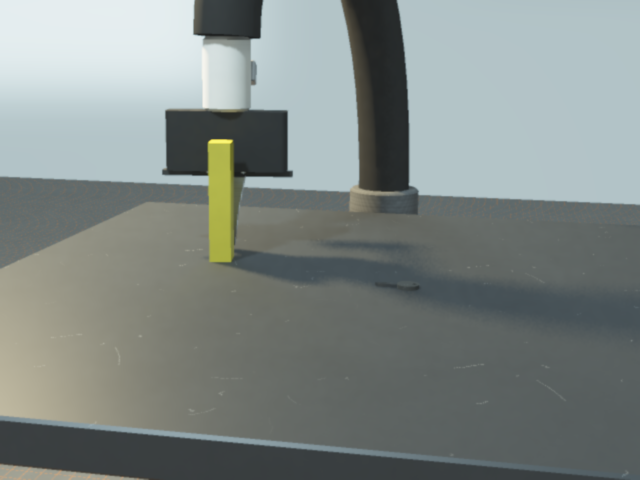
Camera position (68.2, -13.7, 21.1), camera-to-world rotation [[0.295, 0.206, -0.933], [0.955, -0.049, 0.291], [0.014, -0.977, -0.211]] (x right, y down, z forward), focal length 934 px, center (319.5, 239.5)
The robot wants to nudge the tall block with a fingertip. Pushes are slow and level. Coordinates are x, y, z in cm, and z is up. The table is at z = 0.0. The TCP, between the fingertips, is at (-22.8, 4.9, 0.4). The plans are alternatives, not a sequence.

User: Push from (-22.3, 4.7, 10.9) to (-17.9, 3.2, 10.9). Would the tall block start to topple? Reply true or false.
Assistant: true

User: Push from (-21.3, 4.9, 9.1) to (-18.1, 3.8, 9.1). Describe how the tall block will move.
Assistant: It starts to tip over.

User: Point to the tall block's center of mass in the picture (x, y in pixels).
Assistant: (221, 201)

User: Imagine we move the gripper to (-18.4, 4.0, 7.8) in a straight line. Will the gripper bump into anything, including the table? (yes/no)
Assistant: yes
